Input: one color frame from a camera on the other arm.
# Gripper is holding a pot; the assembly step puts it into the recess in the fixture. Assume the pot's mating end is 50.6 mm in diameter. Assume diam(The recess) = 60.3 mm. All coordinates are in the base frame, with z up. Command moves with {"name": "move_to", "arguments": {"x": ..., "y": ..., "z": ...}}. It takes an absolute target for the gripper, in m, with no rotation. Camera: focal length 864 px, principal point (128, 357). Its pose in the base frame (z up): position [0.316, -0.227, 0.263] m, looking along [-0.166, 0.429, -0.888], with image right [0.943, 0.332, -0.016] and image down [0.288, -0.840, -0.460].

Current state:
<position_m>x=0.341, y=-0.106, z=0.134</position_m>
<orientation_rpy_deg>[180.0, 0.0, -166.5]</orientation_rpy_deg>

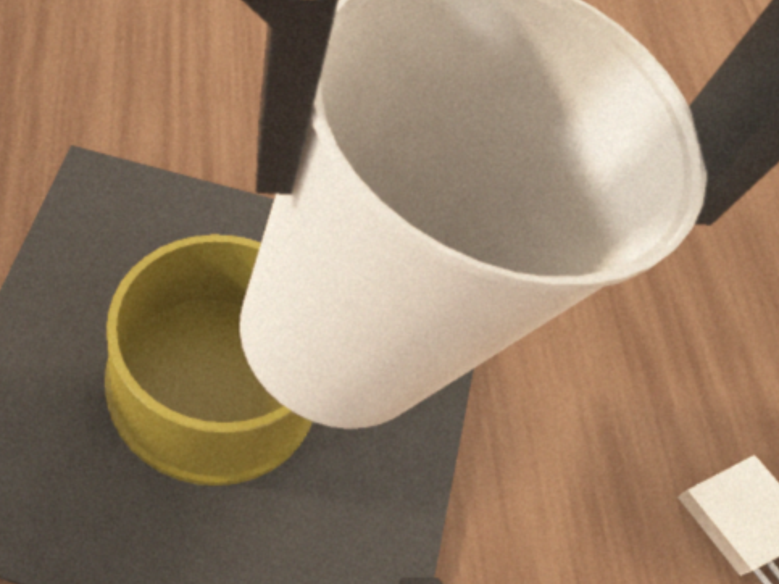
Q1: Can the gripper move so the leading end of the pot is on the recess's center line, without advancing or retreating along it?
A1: {"name": "move_to", "arguments": {"x": 0.310, "y": -0.100, "z": 0.134}}
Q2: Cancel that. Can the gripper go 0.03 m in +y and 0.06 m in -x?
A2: {"name": "move_to", "arguments": {"x": 0.281, "y": -0.076, "z": 0.134}}
